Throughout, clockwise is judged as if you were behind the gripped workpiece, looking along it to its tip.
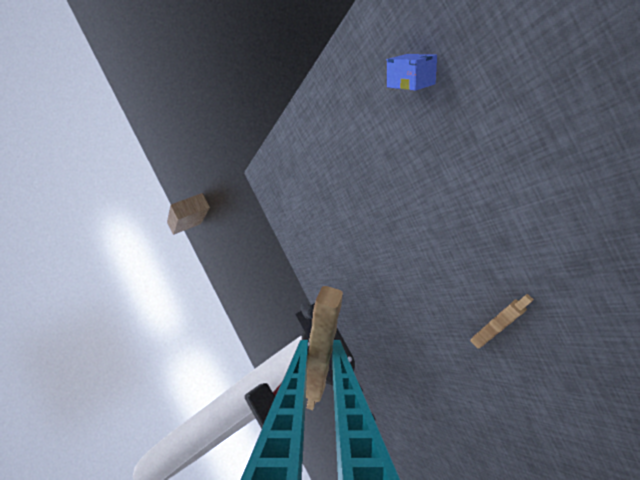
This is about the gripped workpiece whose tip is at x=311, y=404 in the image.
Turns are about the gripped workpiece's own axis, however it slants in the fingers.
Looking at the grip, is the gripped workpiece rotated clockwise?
Yes
